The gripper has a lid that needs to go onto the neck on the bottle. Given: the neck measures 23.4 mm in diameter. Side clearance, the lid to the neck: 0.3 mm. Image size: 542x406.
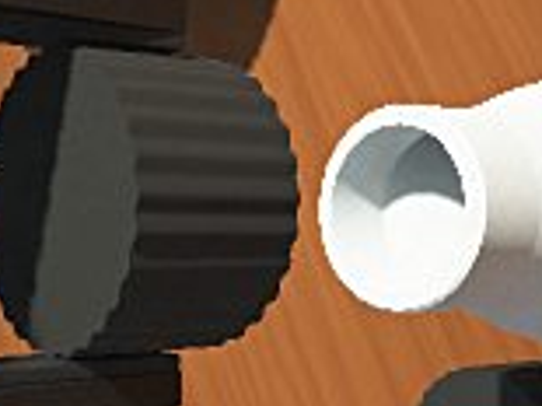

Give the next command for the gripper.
It's lined up and straight, so slide it straight on.

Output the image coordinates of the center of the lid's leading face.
(199, 204)

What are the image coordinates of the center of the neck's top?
(392, 209)

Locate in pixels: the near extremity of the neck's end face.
(479, 210)

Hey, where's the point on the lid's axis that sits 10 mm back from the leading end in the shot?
(114, 202)

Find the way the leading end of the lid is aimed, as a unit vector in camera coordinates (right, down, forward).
[0.86, 0.00, 0.51]

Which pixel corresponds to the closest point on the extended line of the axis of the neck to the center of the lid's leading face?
(199, 206)

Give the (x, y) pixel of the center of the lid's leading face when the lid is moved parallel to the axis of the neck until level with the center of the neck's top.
(392, 207)
